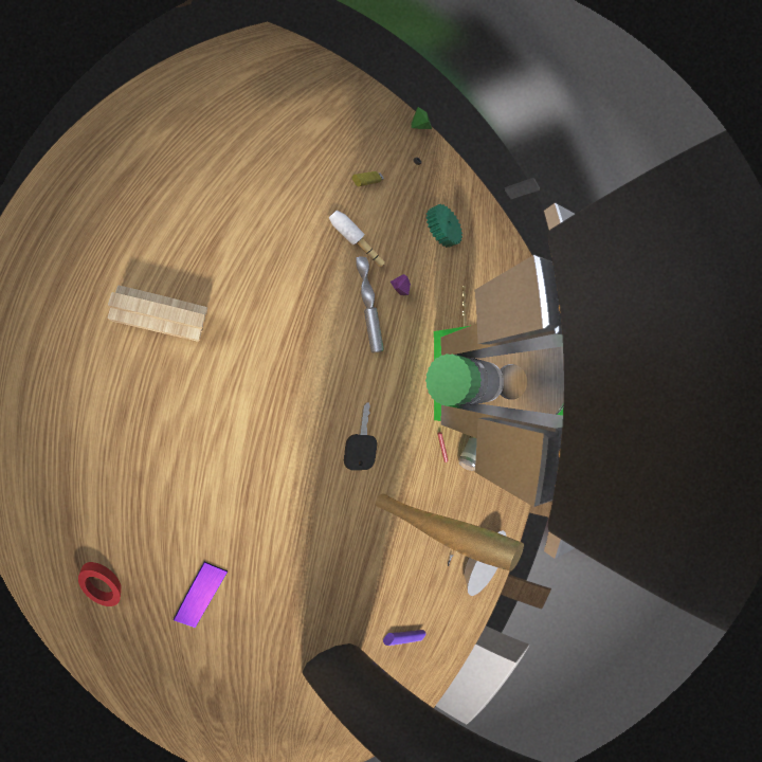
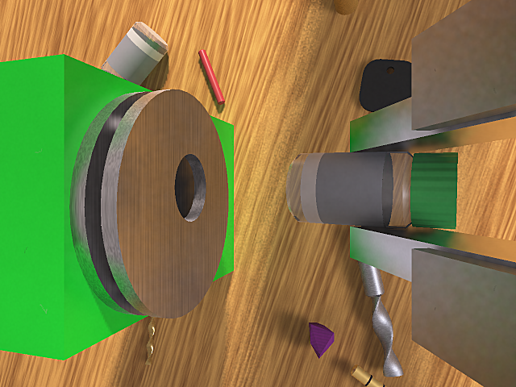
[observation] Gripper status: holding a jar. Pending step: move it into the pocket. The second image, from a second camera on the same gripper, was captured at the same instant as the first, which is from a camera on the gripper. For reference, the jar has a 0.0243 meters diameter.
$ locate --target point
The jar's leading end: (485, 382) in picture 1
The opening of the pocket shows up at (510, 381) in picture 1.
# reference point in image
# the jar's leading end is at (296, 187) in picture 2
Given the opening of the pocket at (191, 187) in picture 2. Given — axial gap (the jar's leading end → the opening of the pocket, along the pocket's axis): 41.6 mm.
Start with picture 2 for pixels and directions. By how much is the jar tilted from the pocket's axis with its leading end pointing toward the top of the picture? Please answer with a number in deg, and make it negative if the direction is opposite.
1
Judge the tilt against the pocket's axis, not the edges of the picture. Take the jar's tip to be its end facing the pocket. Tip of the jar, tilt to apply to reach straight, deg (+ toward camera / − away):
8°
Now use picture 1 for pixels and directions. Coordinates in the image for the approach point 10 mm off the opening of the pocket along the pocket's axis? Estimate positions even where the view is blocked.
(505, 381)
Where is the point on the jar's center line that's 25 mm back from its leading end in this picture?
(470, 381)
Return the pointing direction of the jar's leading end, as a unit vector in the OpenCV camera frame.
[0.67, 0.02, 0.74]
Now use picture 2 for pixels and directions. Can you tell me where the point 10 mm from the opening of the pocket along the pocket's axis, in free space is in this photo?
(215, 187)
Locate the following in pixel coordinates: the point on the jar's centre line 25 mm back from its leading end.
(368, 189)
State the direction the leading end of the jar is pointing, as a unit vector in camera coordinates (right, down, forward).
[-0.90, -0.02, 0.44]
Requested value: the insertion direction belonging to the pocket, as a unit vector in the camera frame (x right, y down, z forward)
[-0.95, 0.00, 0.31]
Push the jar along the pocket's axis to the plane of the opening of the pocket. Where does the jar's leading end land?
(190, 187)
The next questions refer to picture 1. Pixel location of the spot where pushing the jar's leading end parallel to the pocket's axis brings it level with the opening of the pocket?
(511, 381)
